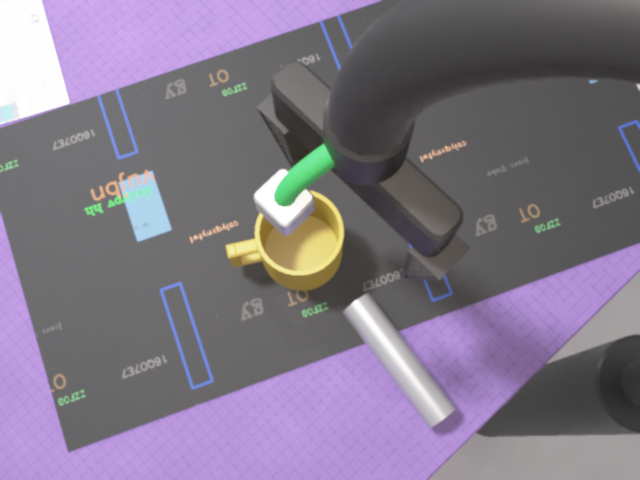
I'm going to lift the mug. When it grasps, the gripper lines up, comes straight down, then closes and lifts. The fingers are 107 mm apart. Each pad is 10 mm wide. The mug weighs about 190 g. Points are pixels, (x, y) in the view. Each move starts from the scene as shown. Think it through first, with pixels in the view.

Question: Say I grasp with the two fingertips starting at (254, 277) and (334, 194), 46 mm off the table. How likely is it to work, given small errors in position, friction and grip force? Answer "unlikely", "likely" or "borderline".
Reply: Way in: clear.
The fingers overlap it by 31 mm from their tips.
Width at the pads: 76 mm
Once gripped, the pads press on it head-on.
Weight: about 190 g
Center of mass: (294, 244), 3 mm horizontally from the middle of where it's gripped
The pads can hold that.
Answer: likely

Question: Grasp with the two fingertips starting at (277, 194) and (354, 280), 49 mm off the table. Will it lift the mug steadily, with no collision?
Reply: Way in: clear.
The fingers overlap it by 28 mm from their tips.
Width at the pads: 74 mm
Once gripped, the pads press on it about 10° from head-on.
Weight: about 190 g
Center of mass: (294, 244), 17 mm horizontally from the middle of where it's gripped
The pads can hold that.
Answer: Yes.

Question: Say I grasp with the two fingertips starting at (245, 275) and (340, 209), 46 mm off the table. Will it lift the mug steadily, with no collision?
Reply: Way in: clear.
The fingers overlap it by 31 mm from their tips.
Width at the pads: 77 mm
Once gripped, the pads press on it head-on.
Weight: about 190 g
Center of mass: (294, 244), 3 mm horizontally from the middle of where it's gripped
The pads can hold that.
Answer: Yes

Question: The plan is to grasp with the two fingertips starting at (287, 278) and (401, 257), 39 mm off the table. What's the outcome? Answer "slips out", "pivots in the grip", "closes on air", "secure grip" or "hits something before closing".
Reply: Way in: a finger hits the mug at (283, 267).
Answer: hits something before closing

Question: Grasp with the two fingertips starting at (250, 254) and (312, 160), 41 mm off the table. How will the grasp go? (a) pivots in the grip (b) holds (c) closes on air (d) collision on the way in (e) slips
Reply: Way in: a finger hits the mug at (242, 246).
Answer: d

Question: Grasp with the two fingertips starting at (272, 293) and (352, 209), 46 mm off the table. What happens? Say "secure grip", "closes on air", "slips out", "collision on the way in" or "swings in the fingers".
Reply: Way in: clear.
The fingers overlap it by 31 mm from their tips.
Width at the pads: 73 mm
Once gripped, the pads press on it about 20° from head-on.
Weight: about 190 g
Center of mass: (294, 244), 20 mm horizontally from the middle of where it's gripped
The pads can hold that.
Answer: secure grip

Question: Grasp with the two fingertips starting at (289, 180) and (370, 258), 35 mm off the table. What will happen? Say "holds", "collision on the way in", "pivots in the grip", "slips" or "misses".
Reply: Way in: clear.
The fingers overlap it by 42 mm from their tips.
They meet a corner or a slope.
That's too steep for friction to hold.
Answer: slips

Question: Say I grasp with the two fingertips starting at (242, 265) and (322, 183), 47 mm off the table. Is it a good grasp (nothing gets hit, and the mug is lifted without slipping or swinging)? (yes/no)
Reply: Way in: clear.
The fingers overlap it by 30 mm from their tips.
Width at the pads: 75 mm
Once gripped, the pads press on it about 20° from head-on.
Weight: about 190 g
Center of mass: (294, 244), 19 mm horizontally from the middle of where it's gripped
The pads can hold that.
Answer: yes
